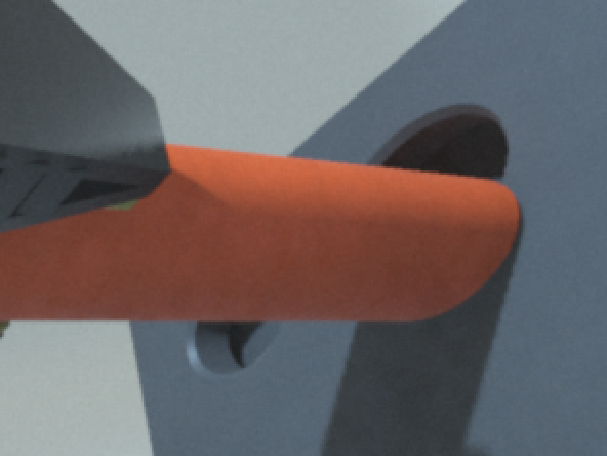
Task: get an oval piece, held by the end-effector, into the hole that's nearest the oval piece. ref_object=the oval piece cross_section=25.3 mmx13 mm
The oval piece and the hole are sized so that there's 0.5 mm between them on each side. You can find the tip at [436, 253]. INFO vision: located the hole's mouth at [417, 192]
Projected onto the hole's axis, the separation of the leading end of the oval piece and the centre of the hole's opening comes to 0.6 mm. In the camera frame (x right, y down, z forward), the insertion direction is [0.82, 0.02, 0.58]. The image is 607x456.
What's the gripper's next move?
Swing the oval piece's back end 3° closer to the camera, pivoting on its tip. Move the oval piece 6.8 mm up in the image and 4.1 mm farther from the camera. Then push it straight in.
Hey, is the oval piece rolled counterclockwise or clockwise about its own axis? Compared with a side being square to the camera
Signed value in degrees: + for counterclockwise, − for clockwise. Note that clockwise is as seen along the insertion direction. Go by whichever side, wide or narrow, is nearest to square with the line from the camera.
26
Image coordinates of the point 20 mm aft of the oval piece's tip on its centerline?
[286, 245]
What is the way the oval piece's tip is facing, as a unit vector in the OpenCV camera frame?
[0.84, 0.05, 0.54]
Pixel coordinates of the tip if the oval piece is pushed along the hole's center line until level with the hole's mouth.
[440, 253]
